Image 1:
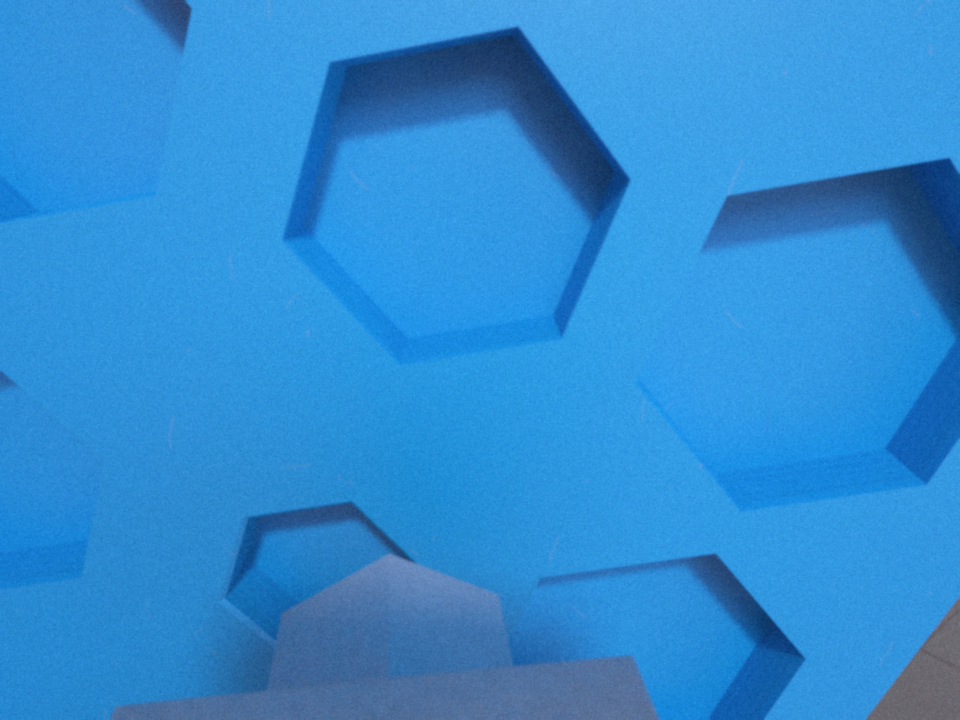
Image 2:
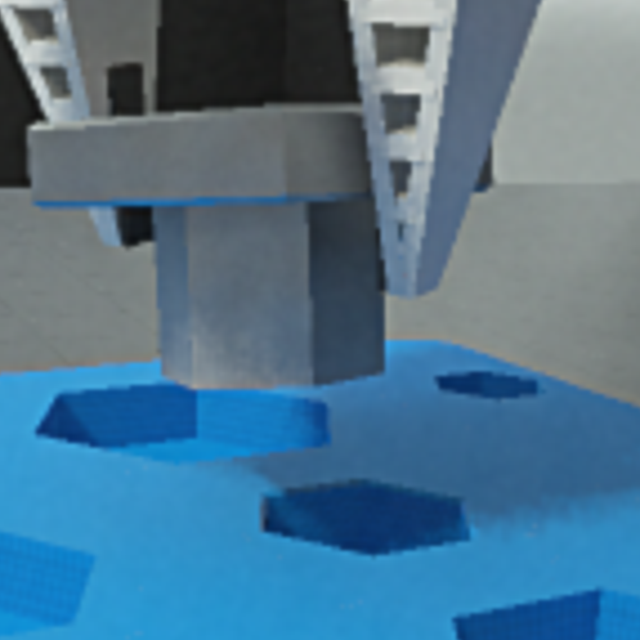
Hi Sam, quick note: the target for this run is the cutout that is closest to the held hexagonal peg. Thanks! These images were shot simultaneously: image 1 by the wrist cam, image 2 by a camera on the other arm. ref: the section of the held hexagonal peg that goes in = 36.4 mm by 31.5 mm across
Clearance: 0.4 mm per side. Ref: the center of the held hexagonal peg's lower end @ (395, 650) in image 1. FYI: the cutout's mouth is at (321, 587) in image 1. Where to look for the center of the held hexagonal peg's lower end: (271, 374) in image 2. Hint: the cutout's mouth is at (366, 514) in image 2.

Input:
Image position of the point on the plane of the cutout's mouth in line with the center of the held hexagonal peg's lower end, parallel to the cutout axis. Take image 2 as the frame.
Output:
(267, 499)

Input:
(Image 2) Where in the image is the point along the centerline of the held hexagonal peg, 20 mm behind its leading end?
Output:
(267, 247)

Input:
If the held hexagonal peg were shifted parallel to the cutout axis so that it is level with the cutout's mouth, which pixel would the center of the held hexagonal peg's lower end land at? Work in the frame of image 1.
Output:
(408, 562)

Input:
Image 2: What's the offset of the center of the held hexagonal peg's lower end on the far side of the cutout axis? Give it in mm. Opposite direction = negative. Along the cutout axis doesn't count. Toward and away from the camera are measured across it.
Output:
5.7

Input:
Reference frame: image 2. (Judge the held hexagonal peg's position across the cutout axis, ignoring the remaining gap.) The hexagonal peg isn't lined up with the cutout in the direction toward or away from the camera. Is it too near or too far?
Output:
Too far

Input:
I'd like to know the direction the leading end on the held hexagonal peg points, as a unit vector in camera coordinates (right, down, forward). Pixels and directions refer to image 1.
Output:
[-0.12, -0.39, 0.91]

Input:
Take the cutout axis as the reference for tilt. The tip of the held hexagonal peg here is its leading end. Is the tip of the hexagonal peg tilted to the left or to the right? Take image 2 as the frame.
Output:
The tip is tilted to the right.

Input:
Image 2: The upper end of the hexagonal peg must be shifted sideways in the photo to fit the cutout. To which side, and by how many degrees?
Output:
Right, 4°

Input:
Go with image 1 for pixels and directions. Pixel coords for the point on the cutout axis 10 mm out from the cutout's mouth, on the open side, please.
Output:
(308, 626)

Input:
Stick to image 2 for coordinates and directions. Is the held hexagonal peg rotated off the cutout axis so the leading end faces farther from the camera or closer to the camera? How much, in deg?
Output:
6 degrees closer

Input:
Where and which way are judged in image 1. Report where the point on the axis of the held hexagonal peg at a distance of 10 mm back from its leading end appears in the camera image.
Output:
(395, 706)

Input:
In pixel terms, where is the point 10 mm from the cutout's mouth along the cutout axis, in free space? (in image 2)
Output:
(369, 454)

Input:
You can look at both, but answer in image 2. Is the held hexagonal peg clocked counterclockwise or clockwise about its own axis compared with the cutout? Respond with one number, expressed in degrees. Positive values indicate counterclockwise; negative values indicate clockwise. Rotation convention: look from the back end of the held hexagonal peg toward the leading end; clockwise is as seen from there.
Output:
20

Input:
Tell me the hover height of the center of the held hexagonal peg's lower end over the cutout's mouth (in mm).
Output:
20.9

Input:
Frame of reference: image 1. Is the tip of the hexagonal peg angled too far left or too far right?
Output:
Too far left
